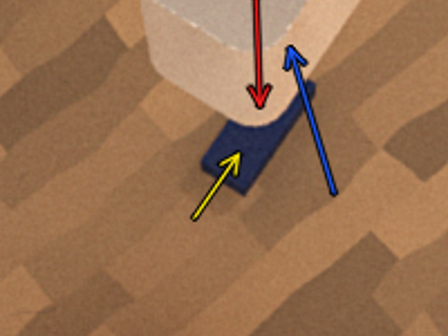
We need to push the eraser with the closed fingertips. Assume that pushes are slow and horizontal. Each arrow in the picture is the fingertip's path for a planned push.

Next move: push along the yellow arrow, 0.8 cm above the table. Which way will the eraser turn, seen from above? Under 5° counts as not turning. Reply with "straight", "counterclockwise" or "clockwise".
straight
